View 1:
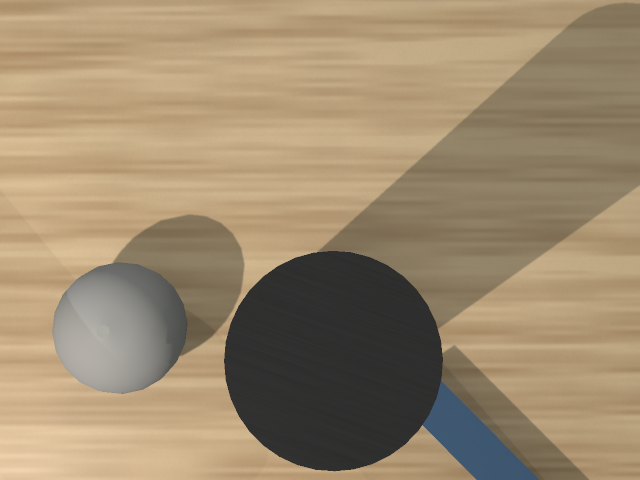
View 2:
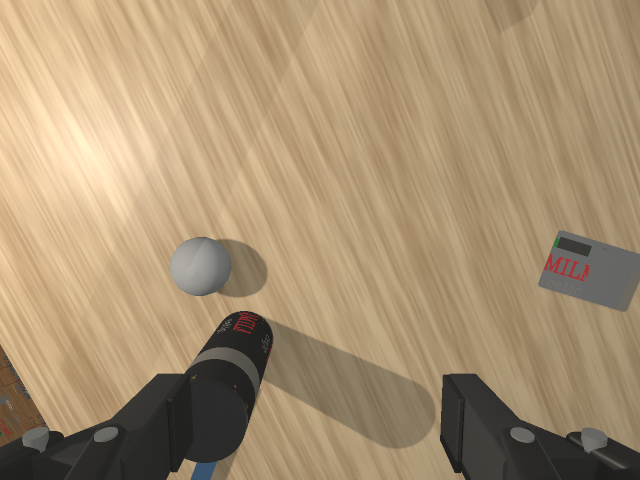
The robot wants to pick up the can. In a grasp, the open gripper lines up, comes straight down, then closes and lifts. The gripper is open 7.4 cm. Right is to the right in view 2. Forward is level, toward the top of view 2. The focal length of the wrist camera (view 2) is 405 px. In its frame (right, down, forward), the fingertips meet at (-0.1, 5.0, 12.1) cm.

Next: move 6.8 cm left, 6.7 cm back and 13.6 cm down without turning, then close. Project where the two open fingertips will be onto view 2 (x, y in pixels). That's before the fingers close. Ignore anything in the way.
(159, 387) and (272, 387)

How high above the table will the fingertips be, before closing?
11.2 cm

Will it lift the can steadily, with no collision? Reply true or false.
true

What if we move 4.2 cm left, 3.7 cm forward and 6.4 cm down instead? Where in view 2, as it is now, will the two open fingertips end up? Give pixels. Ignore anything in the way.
(139, 248) and (306, 248)

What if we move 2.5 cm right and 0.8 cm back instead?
(276, 432) and (523, 433)

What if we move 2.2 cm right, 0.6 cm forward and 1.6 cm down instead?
(271, 364) and (492, 364)

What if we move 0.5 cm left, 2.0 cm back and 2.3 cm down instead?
(201, 423) and (406, 423)
